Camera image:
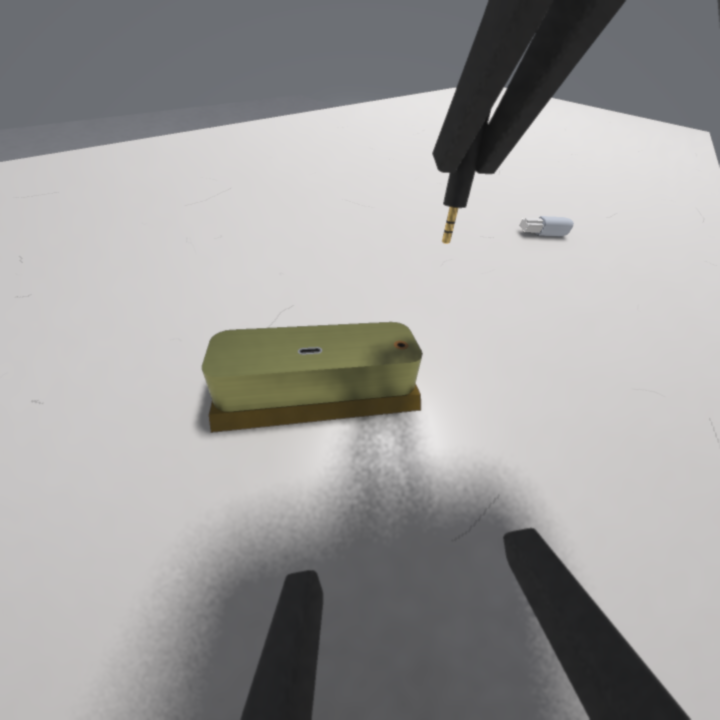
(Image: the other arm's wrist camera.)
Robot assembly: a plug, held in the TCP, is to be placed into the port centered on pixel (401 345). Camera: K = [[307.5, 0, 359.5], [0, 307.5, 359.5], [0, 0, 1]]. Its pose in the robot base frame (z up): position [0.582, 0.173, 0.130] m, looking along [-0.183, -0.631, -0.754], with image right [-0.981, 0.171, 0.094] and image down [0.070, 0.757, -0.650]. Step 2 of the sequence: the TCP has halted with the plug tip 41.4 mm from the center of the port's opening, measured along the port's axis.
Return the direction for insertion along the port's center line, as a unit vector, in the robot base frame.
[0.00, 0.18, -0.98]

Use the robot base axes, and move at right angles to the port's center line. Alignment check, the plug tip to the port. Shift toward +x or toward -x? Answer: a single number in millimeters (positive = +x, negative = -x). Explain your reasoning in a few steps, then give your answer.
Move to the right ≈ -9.5 mm, along [-0.91, 0.42, 0.07]
Move away from the viewer ≈ -17.4 mm, along [-0.42, -0.89, -0.16]
x: -9.5 × -0.91 + -17.4 × -0.42 = 16.0 mm
Answer: 16.0

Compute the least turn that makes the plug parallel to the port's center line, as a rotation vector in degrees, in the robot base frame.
[0, 0, 0]

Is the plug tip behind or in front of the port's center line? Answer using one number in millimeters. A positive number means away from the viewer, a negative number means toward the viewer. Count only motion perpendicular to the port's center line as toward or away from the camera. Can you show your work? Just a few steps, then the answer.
Tip at [445, 243], port at [401, 345]
Gap along the axis ≈ 41.4 mm
Pushed straight in, it lands at [425, 328]
Its miss has a component of 20.5 px away from the viewer
Scale that way ≈ 1.18 px/mm
Offset = 20.5 / 1.18 = 17.4 mm
Answer: 17.4

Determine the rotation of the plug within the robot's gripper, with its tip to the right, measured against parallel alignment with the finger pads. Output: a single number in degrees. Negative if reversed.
0
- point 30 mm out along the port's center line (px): [412, 283]
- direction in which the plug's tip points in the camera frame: [-0.06, 0.77, 0.63]
